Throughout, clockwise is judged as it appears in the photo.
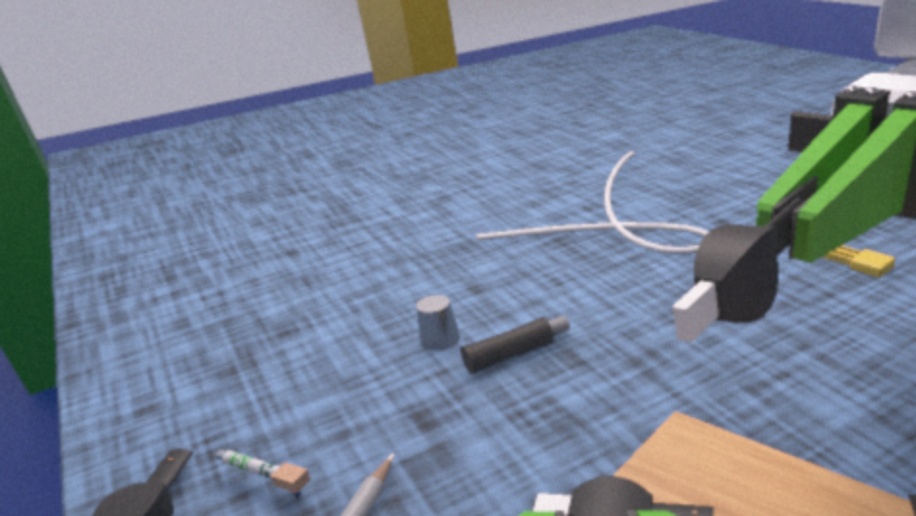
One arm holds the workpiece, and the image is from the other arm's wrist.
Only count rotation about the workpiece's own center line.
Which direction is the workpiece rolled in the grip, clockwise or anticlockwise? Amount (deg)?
Anticlockwise, 8 degrees
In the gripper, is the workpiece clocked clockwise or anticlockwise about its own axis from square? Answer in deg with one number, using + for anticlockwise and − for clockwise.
8
